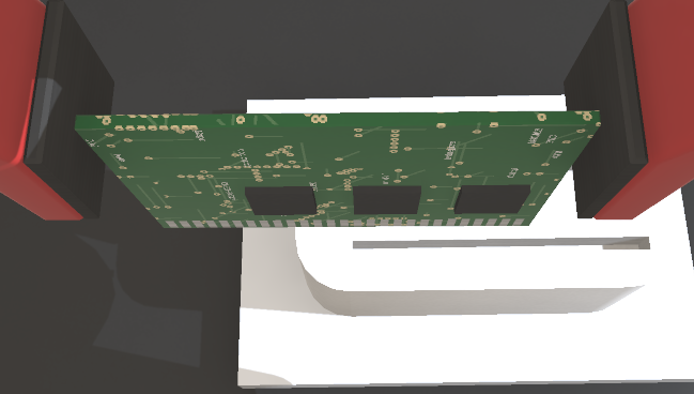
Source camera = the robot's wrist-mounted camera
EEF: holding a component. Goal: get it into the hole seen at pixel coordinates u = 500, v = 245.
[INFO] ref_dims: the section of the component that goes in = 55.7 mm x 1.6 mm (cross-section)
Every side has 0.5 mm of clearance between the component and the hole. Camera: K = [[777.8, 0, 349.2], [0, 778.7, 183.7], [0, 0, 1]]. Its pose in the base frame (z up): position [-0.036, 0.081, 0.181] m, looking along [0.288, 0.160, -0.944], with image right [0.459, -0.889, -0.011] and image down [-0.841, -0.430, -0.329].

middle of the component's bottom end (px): [345, 222]
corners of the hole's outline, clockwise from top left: [352, 241], [648, 236], [650, 249], [352, 254]
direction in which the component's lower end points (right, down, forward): [0.02, 0.33, 0.95]

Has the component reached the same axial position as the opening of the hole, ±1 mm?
no
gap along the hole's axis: 30 mm
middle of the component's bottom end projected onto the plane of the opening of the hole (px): [348, 266]
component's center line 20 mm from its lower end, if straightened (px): [343, 178]

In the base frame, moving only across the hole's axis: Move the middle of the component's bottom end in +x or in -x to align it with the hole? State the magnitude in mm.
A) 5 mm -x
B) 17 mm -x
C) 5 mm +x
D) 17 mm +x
D

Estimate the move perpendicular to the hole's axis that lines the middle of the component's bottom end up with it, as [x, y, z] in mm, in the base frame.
[17.0, -24.0, 0.0]

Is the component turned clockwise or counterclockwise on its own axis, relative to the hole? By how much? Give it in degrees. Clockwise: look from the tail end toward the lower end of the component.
clockwise, 1°

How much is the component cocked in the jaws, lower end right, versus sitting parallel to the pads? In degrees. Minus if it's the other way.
+1

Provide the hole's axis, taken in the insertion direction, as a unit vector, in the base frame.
[0.00, 0.00, -1.00]

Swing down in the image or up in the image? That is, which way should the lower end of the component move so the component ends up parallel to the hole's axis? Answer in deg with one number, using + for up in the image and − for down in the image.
0

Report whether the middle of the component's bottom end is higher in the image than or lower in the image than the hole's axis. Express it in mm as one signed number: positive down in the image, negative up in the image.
+4

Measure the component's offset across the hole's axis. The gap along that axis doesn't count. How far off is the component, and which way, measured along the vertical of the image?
4 mm toward the bottom

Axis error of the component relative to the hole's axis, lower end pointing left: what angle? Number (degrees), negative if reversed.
-1
